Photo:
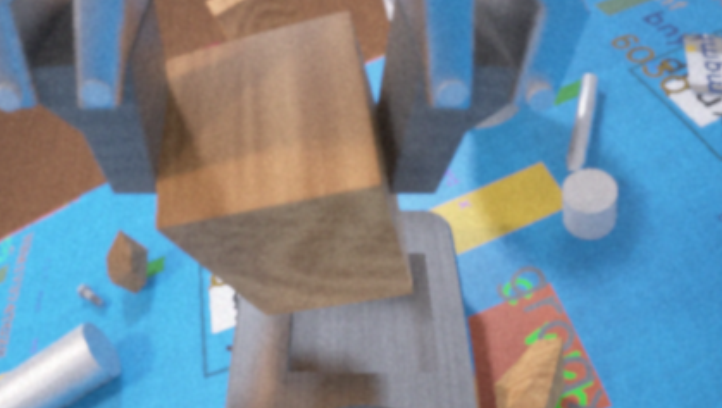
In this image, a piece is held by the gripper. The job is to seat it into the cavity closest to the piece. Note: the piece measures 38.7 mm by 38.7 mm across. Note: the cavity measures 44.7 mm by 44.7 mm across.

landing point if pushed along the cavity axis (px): (328, 302)
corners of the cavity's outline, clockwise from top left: (293, 251), (424, 253), (439, 372), (287, 371)

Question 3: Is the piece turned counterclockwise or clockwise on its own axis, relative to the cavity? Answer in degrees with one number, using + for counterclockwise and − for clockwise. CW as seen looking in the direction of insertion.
4
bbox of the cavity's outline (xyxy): [287, 251, 439, 372]

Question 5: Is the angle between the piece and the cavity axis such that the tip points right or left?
right

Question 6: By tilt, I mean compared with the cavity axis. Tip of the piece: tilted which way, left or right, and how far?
13° to the right
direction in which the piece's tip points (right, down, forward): [0.31, 0.41, 0.86]
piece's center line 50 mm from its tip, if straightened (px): (336, 79)
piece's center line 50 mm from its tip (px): (272, 137)
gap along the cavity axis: 32.5 mm

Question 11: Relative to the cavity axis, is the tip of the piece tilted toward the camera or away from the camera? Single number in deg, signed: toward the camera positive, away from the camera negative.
-18

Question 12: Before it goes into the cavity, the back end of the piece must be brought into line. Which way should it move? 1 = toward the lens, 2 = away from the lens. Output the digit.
2

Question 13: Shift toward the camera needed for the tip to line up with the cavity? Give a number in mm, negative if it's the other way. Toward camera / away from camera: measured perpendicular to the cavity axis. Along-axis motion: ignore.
1.1

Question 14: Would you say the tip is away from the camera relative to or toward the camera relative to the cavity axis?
away
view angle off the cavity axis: 33 degrees
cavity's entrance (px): (362, 308)

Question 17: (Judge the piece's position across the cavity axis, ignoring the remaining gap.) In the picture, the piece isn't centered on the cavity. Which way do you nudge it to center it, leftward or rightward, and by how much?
Rightward, 10.7 mm

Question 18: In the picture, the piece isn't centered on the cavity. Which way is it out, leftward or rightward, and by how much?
Leftward, 10.7 mm
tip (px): (331, 236)
